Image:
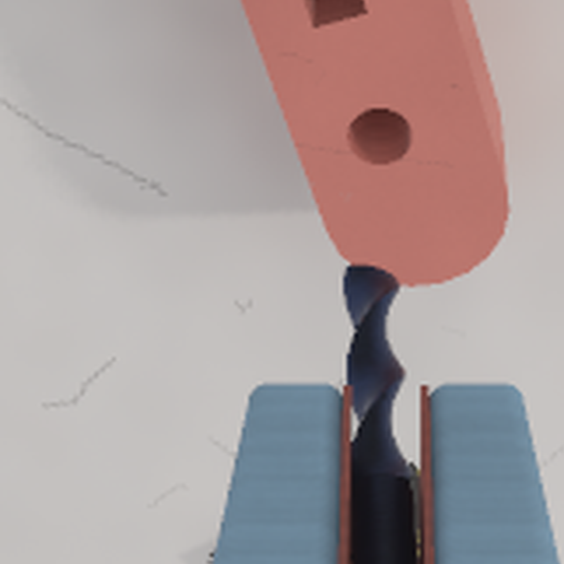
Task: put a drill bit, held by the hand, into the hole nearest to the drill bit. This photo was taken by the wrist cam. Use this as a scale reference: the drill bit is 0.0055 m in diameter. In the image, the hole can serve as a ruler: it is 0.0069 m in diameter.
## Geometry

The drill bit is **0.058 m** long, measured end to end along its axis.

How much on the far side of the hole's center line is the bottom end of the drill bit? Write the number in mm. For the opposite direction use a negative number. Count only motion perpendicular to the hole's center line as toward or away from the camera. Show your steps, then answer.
Leading end at (371, 276), hole at (379, 136)
Gap along the axis ≈ 25.6 mm
Pushed straight in, it lands at (372, 139)
Its miss has a component of 3.2 px away from the camera
Scale that way ≈ 8.29 px/mm
Offset = 3.2 / 8.29 = 0.4 mm
Final answer: 0.4
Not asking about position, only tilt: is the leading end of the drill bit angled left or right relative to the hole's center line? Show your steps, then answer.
Leading end at (371, 276)
30 mm back along its center line: (380, 480)
If it were straight, that would be at (369, 475)
The difference has a component of 11.3 px right
At about 11.68 px/mm, that's 11.3 / 11.68 = 1.0 mm
Its rear end leans asin(1.0 / 30) = 2° that way, so its leading end points left
Final answer: left
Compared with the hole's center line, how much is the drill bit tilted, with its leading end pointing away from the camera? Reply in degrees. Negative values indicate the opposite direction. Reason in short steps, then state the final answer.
If it were straight, the drill bit would be seen about 34° from end-on
It's seen about 35° from end-on
Its rear end leans 35 - 34 = 1° away from the camera, so its leading end points toward the camera
Final answer: -1
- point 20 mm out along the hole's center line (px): (379, 241)
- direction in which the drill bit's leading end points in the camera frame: [-0.03, -0.67, 0.74]
